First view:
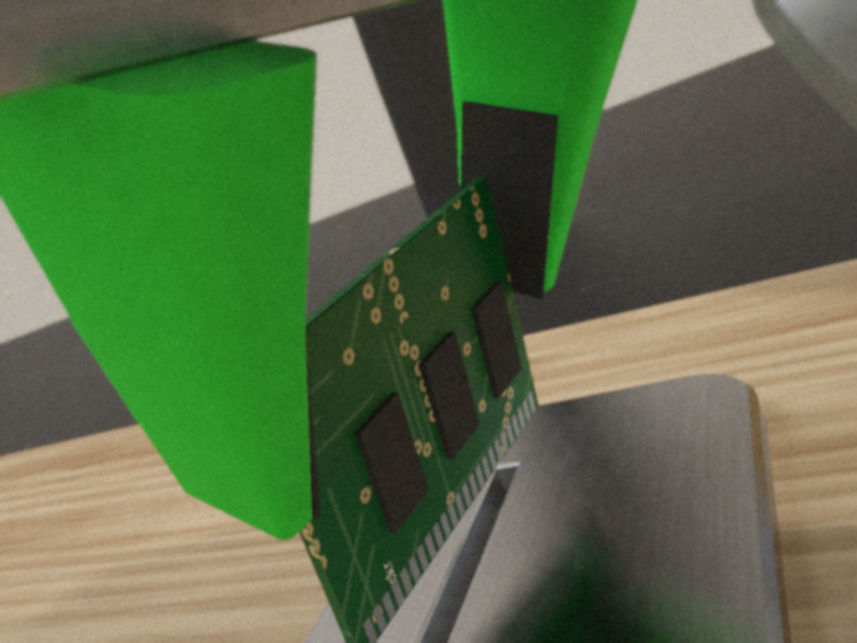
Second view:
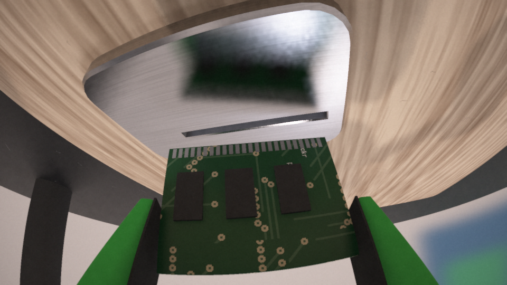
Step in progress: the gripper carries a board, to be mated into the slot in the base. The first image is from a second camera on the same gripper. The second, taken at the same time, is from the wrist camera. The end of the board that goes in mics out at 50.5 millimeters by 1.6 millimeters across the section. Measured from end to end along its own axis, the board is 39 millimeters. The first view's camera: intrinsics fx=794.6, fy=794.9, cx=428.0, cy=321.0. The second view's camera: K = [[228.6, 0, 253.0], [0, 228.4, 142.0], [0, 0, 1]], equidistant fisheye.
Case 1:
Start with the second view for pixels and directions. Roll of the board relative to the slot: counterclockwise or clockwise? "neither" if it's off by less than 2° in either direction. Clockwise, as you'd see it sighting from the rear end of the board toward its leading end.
clockwise

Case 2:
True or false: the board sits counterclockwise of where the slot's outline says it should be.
False.

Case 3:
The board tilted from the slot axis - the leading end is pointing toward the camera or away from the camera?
away

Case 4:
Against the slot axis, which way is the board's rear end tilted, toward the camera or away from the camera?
toward

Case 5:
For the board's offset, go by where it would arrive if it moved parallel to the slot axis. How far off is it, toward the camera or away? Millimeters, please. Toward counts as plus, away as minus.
+2.9 mm

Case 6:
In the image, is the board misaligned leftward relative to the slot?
Yes

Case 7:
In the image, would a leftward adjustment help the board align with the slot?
No

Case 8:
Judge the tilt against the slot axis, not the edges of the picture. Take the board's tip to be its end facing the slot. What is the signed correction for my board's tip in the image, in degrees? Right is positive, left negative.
4°

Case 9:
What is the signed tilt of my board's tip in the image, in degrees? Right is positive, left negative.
-4°
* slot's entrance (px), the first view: (463, 566)
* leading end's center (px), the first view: (461, 512)
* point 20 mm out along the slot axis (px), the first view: (412, 444)
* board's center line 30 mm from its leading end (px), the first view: (403, 322)
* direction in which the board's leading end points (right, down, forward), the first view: [0.25, 0.87, 0.43]
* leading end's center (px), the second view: (247, 144)
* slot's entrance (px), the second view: (250, 125)
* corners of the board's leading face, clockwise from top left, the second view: (171, 148), (323, 136), (322, 139), (172, 151)
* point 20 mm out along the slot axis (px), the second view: (250, 181)
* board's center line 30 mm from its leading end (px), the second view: (256, 238)
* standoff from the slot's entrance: 8.6 mm
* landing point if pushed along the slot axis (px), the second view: (247, 121)
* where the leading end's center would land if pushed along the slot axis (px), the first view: (482, 564)
